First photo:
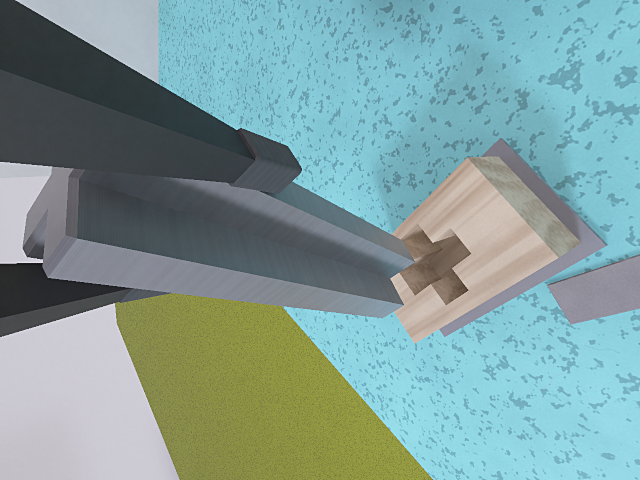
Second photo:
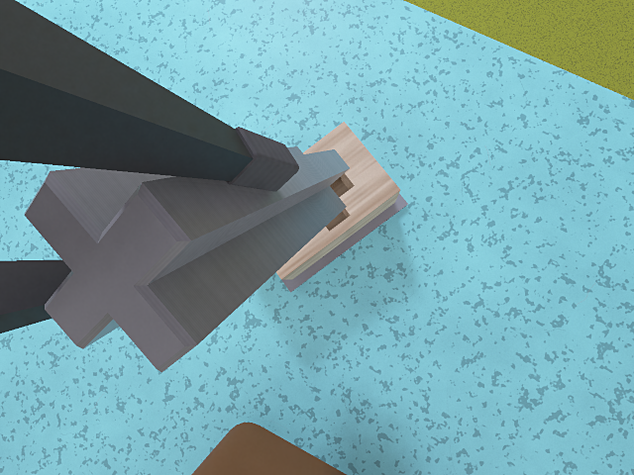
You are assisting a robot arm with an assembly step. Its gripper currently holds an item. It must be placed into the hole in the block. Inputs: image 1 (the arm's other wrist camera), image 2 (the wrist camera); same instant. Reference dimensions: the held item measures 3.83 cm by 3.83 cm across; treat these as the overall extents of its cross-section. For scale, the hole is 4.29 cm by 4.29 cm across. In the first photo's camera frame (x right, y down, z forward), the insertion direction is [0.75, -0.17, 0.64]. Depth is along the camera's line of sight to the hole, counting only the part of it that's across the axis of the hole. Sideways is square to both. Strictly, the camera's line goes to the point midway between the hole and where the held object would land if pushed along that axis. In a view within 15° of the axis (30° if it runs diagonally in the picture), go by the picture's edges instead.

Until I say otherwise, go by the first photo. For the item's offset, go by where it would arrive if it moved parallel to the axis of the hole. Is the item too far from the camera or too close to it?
Too far from the camera, by 1.1 mm.
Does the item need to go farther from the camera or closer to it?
Closer to the camera, by 1.1 mm.
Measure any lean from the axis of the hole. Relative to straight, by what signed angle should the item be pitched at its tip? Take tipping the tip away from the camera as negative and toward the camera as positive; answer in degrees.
+19°
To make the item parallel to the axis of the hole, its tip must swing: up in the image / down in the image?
up
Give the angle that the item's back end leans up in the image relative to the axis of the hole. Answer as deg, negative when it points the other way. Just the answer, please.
+18
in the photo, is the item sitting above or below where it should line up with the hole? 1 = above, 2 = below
1
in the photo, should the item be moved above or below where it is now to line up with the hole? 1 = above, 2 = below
2
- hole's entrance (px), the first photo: [431, 263]
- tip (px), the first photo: [375, 274]
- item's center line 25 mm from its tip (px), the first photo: [345, 265]
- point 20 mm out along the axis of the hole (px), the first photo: [409, 272]
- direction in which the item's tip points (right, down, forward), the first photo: [0.61, 0.23, 0.76]
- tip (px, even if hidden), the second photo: [314, 183]
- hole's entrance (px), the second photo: [319, 196]
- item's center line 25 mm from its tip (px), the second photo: [297, 191]
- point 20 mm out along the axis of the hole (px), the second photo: [315, 188]
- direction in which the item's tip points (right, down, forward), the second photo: [0.29, -0.28, 0.91]
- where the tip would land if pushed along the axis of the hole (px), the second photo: [323, 202]
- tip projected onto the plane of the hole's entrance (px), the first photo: [426, 256]
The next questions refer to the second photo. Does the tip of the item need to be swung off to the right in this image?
No.
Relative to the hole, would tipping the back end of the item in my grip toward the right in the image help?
Yes
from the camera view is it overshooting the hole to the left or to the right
to the right
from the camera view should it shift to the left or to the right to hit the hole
to the left
